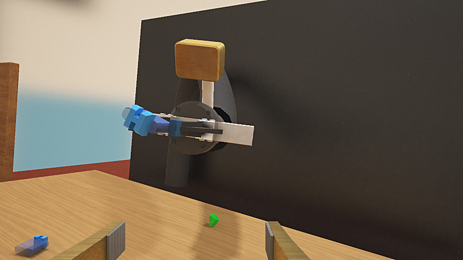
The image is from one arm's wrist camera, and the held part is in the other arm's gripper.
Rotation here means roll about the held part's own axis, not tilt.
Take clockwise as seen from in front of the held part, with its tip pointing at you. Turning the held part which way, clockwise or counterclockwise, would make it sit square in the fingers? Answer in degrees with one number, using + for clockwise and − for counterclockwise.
-20

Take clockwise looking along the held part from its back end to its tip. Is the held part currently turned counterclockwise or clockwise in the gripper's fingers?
counterclockwise
